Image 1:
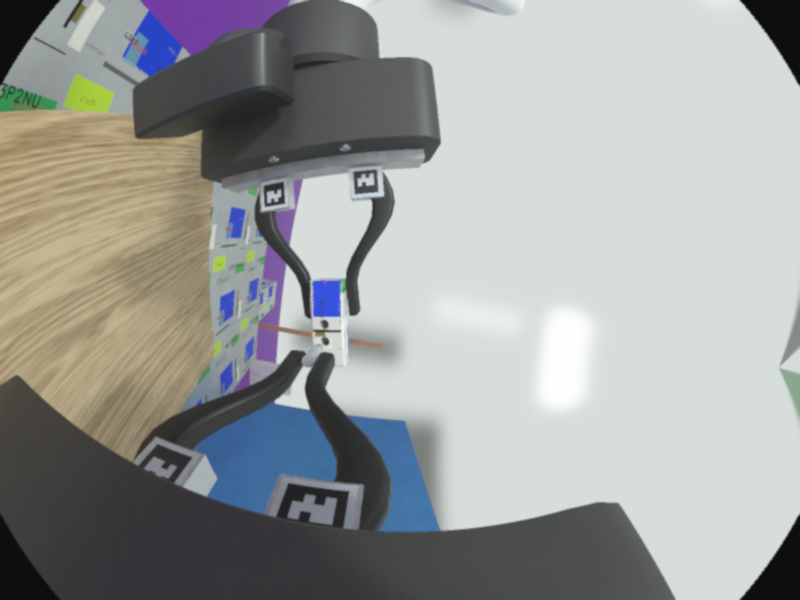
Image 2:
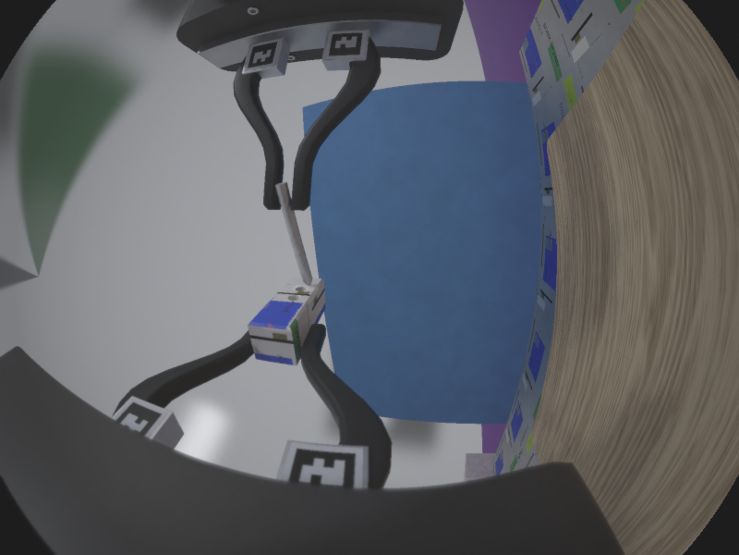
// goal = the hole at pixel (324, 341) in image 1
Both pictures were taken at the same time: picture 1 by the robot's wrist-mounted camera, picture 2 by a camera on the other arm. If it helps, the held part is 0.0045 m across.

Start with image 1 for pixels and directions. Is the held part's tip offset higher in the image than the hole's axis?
no
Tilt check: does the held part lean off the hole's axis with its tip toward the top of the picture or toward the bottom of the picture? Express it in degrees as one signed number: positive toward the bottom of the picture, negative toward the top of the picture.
+11.6
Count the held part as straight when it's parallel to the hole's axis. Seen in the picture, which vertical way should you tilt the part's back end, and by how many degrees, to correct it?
Down, 11.6°
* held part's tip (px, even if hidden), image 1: (319, 347)
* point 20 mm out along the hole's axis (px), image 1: (315, 354)
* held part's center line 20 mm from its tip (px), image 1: (315, 352)
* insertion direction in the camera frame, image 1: [-0.05, -0.15, 0.99]
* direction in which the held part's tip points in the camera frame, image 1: [-0.19, 0.06, 0.98]
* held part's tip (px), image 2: (309, 284)
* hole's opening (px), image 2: (301, 288)
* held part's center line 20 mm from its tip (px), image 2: (297, 243)
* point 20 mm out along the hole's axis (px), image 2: (297, 243)
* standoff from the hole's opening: 0.9 mm
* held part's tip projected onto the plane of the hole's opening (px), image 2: (309, 286)
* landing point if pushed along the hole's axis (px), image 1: (319, 347)
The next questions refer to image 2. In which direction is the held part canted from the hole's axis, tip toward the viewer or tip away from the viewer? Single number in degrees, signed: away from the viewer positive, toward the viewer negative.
+8.3
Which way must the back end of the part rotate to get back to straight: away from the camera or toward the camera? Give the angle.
Away from the camera, 8.3°
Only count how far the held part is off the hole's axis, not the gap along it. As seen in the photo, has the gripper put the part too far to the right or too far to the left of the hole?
It has put it too far to the right.
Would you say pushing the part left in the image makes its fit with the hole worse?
No
